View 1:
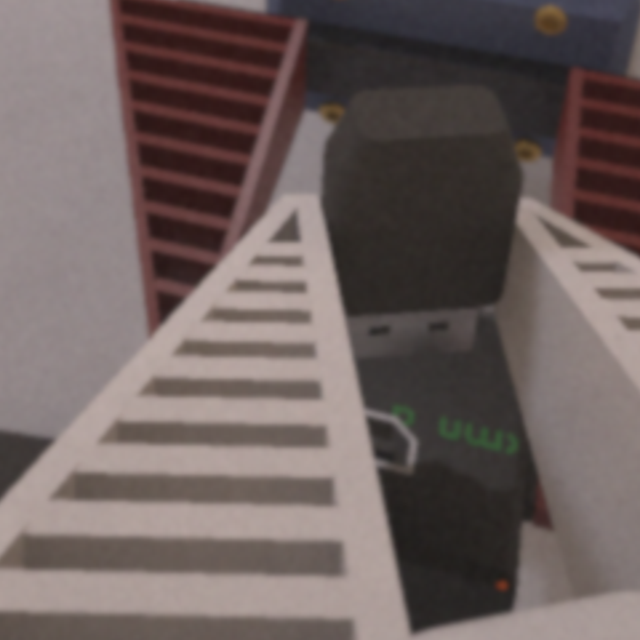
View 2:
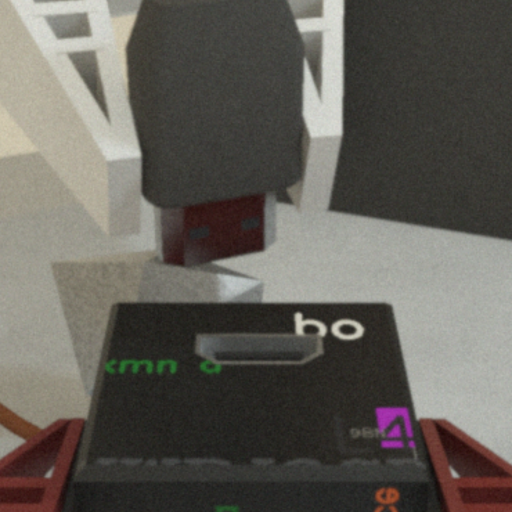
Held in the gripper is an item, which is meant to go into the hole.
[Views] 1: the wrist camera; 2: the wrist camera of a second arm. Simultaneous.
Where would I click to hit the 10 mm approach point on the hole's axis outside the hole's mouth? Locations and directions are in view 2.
[259, 281]

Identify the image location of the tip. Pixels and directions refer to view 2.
[218, 251]

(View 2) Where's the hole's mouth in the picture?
[259, 349]

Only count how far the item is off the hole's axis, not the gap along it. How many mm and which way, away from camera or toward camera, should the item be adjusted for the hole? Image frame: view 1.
1.2 mm toward the camera.

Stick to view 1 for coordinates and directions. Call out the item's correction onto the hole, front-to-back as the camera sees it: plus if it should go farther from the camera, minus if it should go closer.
-1.2 mm

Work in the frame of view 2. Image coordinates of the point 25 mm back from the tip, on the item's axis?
[215, 46]

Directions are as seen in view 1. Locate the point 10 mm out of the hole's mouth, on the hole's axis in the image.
[350, 371]

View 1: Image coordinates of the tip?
[400, 338]

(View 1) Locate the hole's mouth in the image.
[345, 430]

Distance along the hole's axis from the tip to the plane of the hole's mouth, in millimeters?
15.0 mm

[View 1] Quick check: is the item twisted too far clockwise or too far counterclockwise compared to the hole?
counterclockwise

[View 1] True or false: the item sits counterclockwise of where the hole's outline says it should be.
True.

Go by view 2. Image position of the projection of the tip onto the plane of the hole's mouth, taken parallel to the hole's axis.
[220, 356]

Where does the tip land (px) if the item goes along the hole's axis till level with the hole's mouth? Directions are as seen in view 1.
[389, 428]

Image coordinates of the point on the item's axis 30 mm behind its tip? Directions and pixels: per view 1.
[427, 120]

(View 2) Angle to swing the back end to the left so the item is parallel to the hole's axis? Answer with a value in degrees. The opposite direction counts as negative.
0
